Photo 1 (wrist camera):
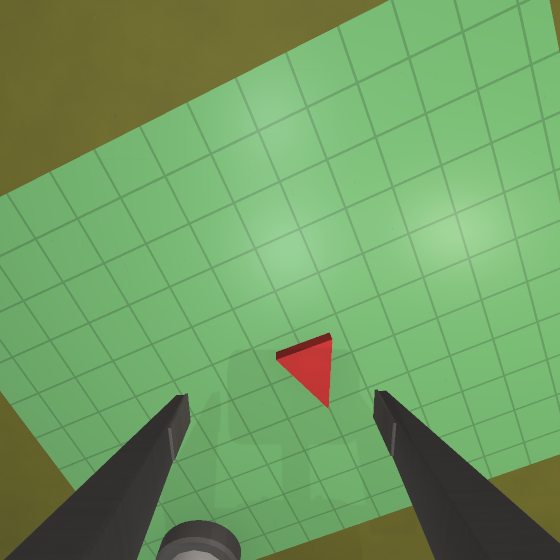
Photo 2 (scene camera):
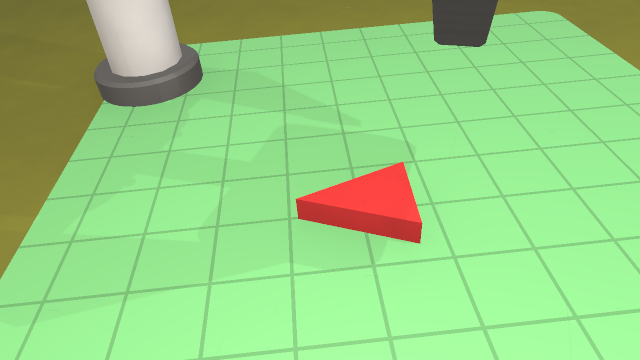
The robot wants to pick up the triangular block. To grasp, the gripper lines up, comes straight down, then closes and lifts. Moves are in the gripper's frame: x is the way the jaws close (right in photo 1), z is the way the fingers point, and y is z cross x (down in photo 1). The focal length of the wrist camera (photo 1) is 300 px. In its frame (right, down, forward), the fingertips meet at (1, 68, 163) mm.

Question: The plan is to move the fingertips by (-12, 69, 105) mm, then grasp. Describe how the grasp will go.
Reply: A finger hits the triangular block on the way in.

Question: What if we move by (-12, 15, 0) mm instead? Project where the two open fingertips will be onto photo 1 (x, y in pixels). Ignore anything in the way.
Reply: (169, 430) and (350, 426)

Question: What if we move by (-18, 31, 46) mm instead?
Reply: (186, 403) and (325, 400)

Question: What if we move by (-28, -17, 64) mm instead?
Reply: (174, 332) and (310, 329)

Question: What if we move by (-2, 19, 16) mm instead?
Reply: (197, 416) and (360, 413)
